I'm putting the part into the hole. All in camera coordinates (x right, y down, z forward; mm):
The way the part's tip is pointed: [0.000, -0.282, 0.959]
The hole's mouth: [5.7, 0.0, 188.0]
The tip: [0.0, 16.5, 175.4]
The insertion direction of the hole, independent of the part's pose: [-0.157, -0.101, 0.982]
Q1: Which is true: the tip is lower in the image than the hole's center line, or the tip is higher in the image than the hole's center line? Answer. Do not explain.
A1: lower

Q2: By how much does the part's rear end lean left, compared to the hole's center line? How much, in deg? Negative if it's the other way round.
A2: +9

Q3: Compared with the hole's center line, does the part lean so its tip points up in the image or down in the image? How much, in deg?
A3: up, 11°

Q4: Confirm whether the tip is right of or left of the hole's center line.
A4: left
